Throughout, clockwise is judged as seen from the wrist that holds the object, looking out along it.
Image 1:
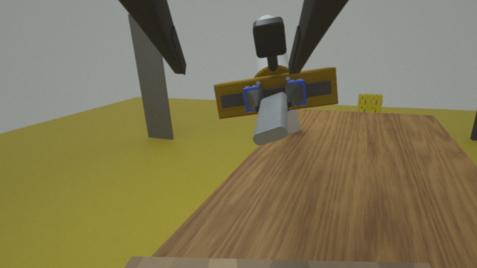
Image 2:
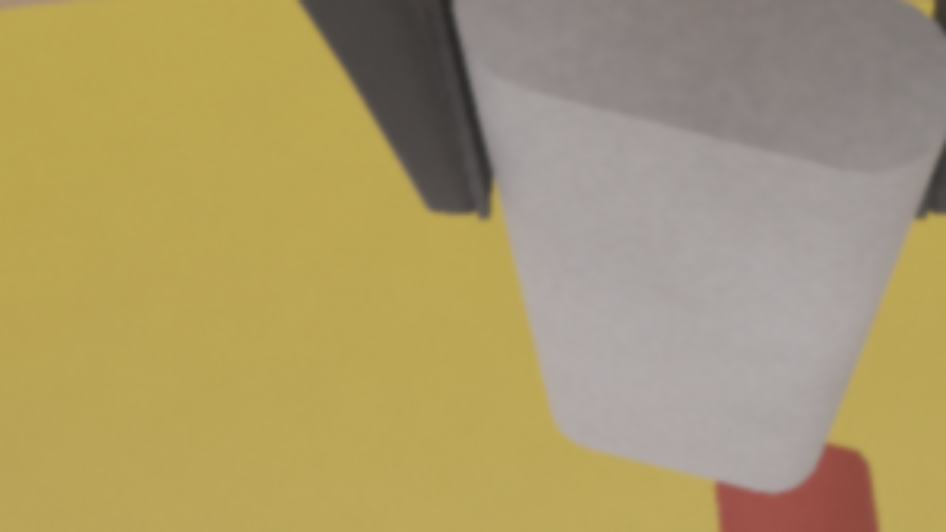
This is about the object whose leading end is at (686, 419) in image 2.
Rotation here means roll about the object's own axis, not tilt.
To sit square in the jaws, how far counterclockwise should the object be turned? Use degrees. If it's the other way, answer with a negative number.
14
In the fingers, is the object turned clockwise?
Yes
